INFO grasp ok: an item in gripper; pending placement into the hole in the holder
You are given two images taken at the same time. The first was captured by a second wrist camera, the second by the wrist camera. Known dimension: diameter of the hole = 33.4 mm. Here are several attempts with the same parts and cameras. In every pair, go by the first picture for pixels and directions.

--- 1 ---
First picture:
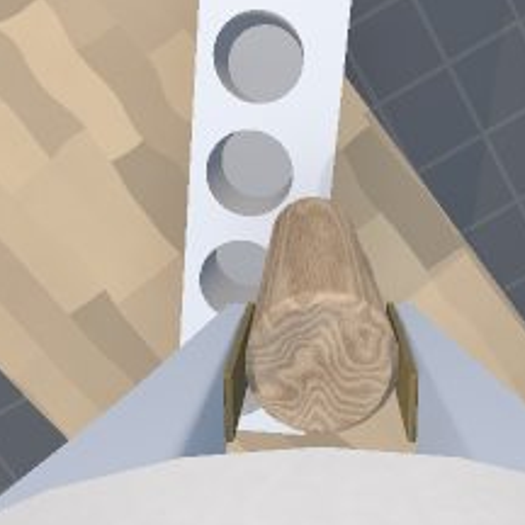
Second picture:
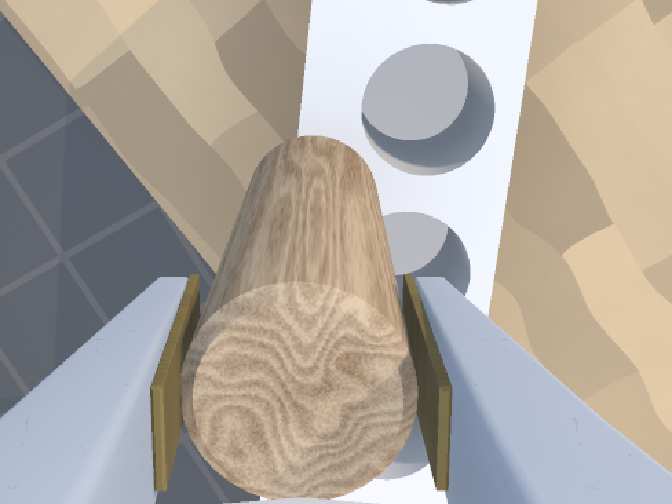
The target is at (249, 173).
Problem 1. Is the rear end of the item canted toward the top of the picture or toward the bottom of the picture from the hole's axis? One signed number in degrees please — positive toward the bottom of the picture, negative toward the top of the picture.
1
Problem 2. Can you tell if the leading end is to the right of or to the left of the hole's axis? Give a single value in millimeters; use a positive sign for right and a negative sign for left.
24
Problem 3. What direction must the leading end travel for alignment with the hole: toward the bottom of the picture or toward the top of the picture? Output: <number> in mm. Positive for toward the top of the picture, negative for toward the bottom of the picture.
23
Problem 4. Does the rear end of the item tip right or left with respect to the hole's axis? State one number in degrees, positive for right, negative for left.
0
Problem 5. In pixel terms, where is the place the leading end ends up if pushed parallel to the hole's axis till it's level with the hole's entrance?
(312, 231)
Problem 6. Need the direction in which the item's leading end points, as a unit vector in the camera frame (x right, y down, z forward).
[-0.03, -0.24, 0.97]

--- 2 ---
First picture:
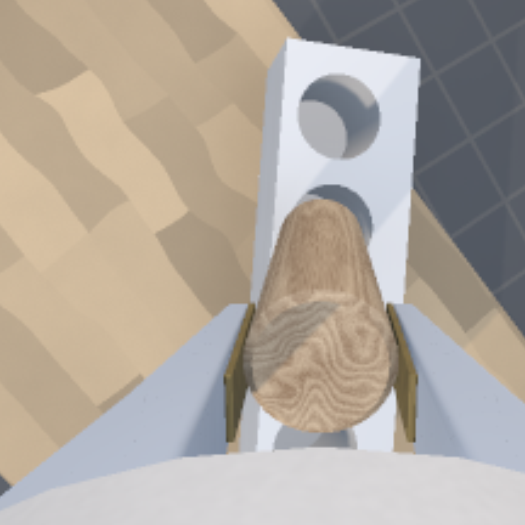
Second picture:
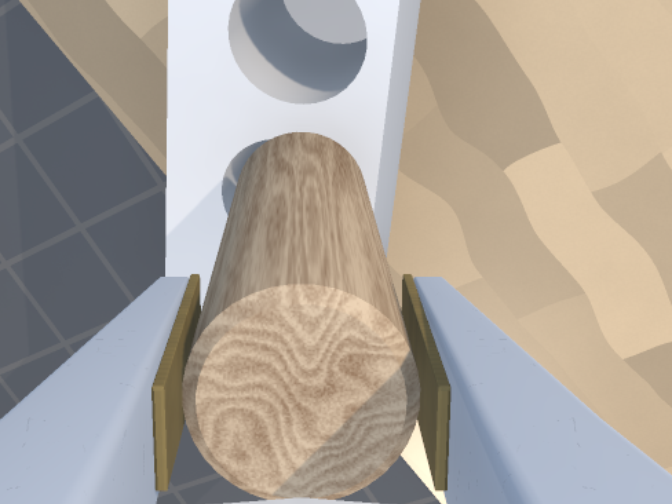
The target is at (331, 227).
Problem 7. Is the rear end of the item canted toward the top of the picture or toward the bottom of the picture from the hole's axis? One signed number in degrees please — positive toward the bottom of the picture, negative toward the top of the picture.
13
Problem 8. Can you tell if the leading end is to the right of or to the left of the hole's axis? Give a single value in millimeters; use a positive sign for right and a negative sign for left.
-5
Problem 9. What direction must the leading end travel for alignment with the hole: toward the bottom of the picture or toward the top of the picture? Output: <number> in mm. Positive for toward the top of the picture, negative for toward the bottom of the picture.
5
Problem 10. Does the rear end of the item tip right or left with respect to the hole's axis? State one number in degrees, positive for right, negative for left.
-13
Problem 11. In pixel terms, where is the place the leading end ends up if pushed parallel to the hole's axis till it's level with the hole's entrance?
(317, 239)
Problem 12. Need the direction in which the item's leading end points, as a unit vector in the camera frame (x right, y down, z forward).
[0.00, -0.23, 0.97]

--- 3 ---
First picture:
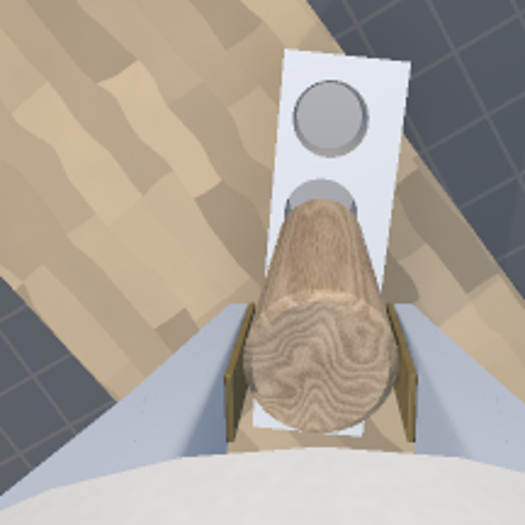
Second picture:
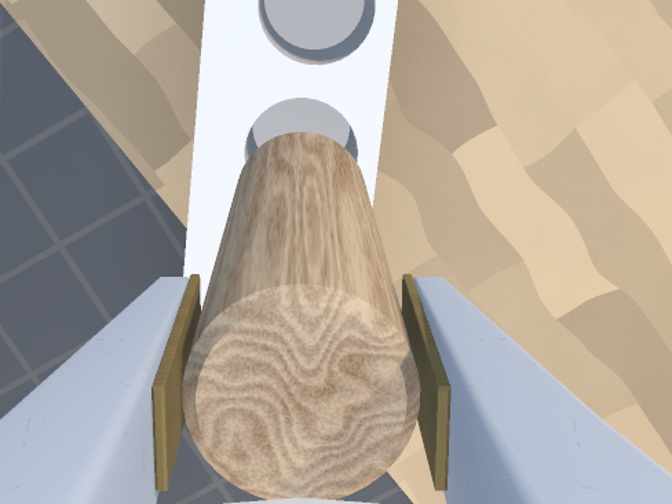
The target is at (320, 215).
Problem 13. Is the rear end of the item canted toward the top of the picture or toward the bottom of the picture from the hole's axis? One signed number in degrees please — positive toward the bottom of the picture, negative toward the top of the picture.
0
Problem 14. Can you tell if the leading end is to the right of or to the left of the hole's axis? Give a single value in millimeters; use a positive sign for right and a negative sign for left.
0
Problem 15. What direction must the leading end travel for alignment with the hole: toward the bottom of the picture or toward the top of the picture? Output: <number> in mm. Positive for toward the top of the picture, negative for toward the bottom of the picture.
0
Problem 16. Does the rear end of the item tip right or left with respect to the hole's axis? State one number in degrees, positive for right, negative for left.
0
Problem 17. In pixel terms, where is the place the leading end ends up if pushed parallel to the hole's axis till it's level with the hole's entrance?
(320, 215)
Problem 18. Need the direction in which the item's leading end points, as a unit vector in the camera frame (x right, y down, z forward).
[0.00, -0.23, 0.97]

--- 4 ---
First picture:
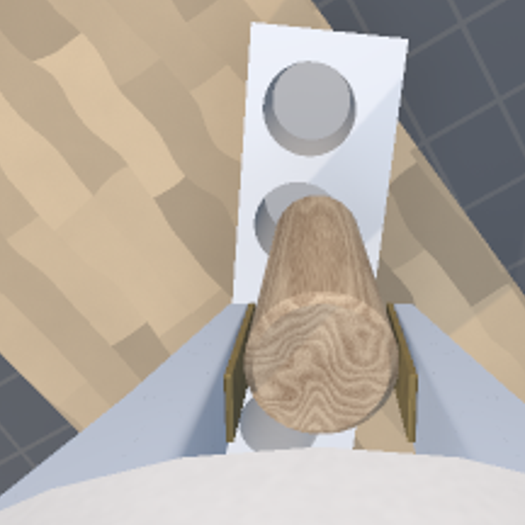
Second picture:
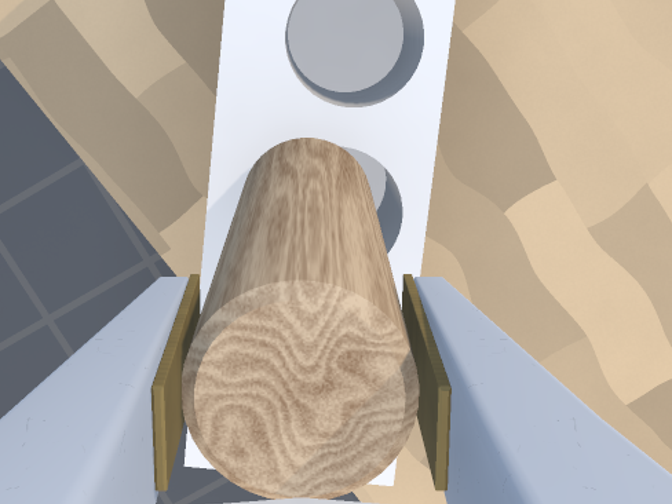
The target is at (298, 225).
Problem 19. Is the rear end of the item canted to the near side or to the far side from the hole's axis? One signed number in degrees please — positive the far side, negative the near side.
-2
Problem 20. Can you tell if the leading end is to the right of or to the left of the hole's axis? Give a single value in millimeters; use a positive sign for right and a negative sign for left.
7
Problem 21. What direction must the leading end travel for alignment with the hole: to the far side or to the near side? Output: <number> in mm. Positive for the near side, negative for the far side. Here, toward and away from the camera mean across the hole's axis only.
3
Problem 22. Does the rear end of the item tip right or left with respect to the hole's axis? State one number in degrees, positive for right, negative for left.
1
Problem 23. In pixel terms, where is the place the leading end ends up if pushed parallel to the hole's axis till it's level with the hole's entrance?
(317, 234)
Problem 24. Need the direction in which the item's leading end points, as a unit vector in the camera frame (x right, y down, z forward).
[-0.01, -0.24, 0.97]
